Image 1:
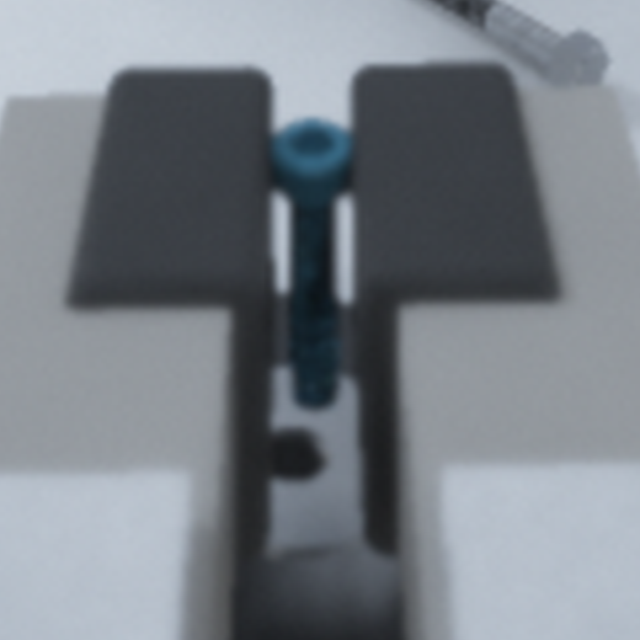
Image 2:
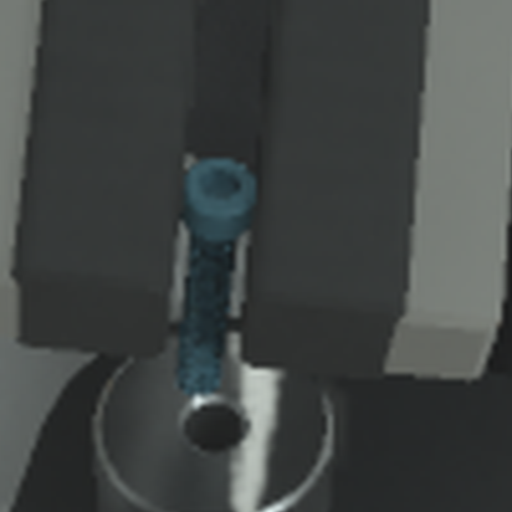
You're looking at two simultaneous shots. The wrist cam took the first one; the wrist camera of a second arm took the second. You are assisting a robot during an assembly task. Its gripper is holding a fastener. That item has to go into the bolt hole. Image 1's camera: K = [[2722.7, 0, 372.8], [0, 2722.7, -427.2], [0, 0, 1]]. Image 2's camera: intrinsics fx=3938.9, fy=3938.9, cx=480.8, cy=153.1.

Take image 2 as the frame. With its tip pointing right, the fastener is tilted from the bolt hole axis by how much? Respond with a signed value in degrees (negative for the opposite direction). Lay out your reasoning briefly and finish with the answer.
Tip at [197, 379]
10 mm back along its center line: [209, 281]
If it were straight, that would be at [198, 288]
The difference has a component of 10.7 px right
At about 16.27 px/mm, that's 10.7 / 16.27 = 0.7 mm
Its upper end leans asin(0.7 / 10) = 4° that way, so its tip points left
Final answer: -4
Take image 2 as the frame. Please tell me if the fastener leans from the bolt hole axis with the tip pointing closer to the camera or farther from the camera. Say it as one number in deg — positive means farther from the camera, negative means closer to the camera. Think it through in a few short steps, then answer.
Tip at [197, 379]
10 mm back along its center line: [209, 281]
If it were straight, that would be at [198, 288]
The difference has a component of 7.7 px farther from the camera
At about 13.24 px/mm, that's 7.7 / 13.24 = 0.6 mm
Its upper end leans asin(0.6 / 10) = 3° that way, so its tip points closer to the camera
Final answer: -3
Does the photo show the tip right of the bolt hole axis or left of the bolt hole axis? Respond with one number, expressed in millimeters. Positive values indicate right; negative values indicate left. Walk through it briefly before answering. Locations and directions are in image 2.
Tip at [197, 379], bolt hole at [214, 423]
Gap along the axis ≈ 4.8 mm
Pushed straight in, it lands at [197, 421]
Its miss has a component of 16.2 px left
Scale that way ≈ 15.54 px/mm
Offset = 16.2 / 15.54 = 1.0 mm
Final answer: -1.0
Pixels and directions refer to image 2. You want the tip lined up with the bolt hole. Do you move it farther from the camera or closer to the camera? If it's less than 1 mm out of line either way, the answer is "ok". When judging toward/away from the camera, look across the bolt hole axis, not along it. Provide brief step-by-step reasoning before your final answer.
Image 2: tip at [197, 379], bolt hole at [214, 423]
Image 1: tip at [315, 394], bolt hole at [292, 454]
Let g be the gap along the axis, d the offset away from image 2's camera, and s the offset to the right in image 2
s ≈ -1.0 mm
In image 2 it looks 2.8 mm out along the axis: 0.55 g + 0.84 d = 2.8
In image 1 it looks 3.4 mm out along the axis: 0.72 g - 0.69 d - 0.08 s = 3.4
Solving: g = 4.8 mm, d = 0.2 mm
Final answer: ok
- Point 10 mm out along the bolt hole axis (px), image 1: [301, 323]
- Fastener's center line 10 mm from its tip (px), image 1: [313, 267]
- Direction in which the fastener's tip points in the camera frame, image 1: [0.00, 0.87, 0.50]
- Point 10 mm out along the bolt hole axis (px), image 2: [214, 335]
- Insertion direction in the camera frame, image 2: [-0.06, 0.61, 0.79]
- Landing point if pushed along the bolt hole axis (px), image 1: [310, 456]
